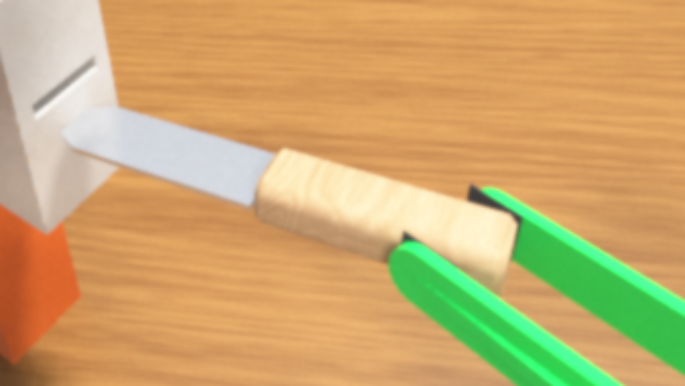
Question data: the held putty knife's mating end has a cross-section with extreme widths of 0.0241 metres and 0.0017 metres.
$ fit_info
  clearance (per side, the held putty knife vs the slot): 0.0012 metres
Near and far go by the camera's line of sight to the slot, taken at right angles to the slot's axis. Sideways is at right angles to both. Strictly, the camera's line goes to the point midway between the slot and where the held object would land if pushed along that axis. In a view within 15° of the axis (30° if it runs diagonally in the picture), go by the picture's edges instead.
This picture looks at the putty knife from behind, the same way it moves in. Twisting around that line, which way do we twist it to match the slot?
Counterclockwise.
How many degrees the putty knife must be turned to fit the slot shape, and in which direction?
10.1° counterclockwise
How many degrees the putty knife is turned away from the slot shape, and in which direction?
10.1° clockwise
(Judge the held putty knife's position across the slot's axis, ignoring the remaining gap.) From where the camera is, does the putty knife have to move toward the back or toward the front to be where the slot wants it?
front
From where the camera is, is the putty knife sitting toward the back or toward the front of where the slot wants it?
back
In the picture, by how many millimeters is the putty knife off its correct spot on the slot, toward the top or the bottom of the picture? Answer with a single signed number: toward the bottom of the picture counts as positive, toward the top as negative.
+8.6 mm
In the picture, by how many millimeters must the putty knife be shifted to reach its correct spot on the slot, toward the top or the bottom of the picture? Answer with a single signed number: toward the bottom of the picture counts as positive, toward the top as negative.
-8.6 mm
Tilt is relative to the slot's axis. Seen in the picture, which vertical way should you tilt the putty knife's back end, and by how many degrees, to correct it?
Down, 9.4°
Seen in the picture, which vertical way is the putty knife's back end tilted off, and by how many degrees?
Up, 9.4°
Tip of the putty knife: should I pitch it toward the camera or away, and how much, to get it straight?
Away, 8.2°
